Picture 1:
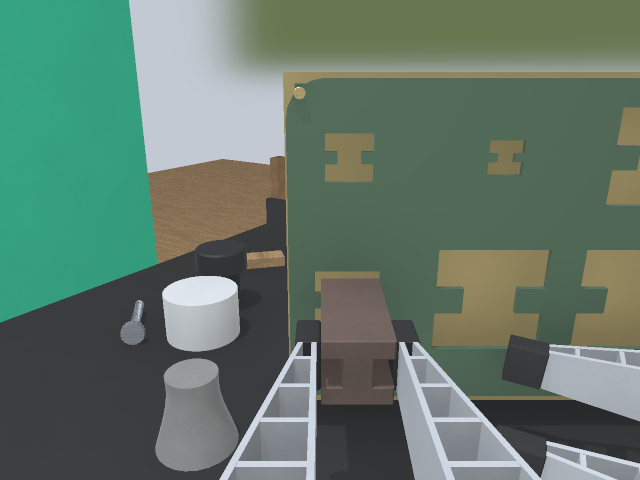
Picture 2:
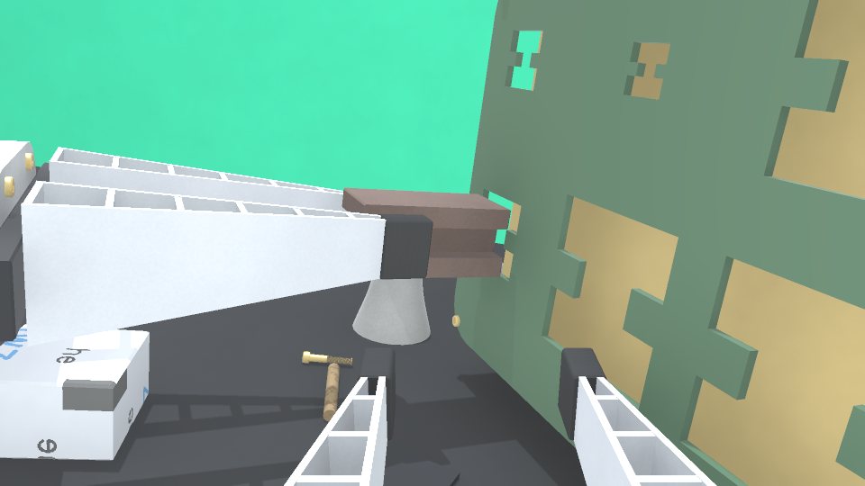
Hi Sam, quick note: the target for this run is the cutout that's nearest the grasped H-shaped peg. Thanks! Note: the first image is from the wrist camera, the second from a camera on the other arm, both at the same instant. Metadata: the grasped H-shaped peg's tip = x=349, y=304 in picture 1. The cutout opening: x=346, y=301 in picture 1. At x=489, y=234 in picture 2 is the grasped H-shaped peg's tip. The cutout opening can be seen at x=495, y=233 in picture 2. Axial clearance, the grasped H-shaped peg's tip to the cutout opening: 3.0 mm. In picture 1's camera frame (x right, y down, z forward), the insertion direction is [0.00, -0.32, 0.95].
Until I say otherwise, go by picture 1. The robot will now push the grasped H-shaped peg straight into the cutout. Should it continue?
Yes. It's lined up and straight, so push it straight in.

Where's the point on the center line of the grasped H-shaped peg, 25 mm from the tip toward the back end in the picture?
x=352, y=332

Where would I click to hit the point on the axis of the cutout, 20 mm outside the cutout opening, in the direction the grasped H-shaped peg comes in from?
x=349, y=323

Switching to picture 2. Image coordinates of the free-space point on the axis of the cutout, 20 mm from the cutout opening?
x=446, y=232

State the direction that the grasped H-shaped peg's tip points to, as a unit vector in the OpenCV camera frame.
[0.91, 0.01, 0.41]

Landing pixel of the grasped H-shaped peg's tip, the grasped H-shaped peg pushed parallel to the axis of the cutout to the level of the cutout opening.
x=496, y=234

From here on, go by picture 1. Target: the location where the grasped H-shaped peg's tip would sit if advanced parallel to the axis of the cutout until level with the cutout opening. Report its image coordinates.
x=348, y=301
